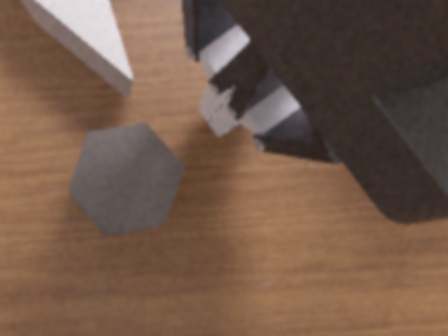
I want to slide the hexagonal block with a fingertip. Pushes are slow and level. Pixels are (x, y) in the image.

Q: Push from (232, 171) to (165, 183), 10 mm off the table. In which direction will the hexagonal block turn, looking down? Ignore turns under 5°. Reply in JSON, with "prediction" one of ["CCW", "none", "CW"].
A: {"prediction": "none"}
